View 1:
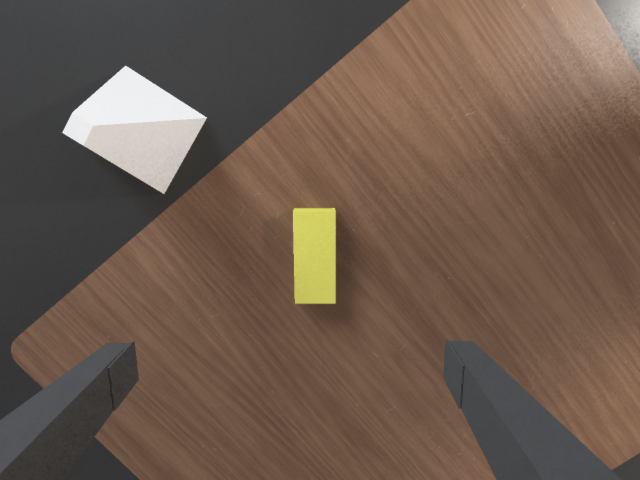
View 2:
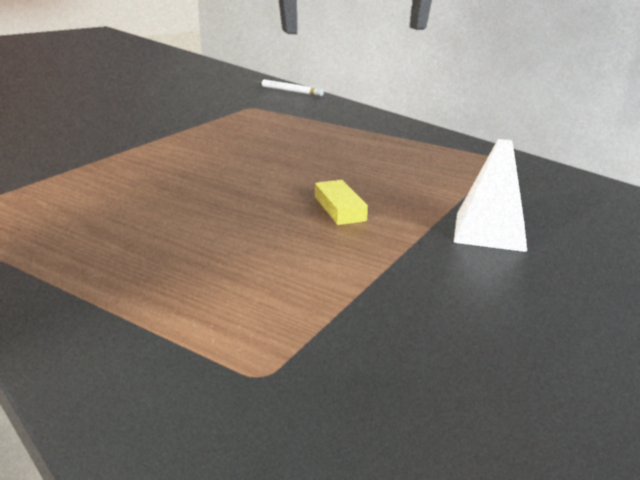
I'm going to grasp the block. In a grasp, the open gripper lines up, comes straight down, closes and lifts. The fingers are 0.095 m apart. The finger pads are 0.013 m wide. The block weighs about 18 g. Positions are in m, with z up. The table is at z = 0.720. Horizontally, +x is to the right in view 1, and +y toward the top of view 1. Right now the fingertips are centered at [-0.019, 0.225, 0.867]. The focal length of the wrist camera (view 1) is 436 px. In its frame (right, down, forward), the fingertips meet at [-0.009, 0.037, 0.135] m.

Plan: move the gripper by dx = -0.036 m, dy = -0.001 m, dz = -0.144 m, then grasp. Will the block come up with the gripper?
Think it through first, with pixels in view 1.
Open fingertips: [174, 249] and [324, 248]
Their height above the table: 0.003 m
Way in: a finger hits the block at [326, 262].
Answer: No

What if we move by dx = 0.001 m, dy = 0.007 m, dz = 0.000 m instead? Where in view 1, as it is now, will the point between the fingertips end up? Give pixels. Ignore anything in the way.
[292, 339]

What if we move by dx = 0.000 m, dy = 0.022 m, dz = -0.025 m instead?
[294, 267]

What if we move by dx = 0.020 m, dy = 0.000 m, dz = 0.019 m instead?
[361, 394]

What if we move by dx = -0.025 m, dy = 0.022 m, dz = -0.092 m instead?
[251, 230]

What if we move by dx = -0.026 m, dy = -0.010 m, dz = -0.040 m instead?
[233, 334]

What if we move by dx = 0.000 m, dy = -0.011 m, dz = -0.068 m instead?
[300, 309]

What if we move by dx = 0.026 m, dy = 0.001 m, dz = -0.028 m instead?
[364, 320]

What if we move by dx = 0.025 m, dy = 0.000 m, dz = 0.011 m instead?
[375, 378]
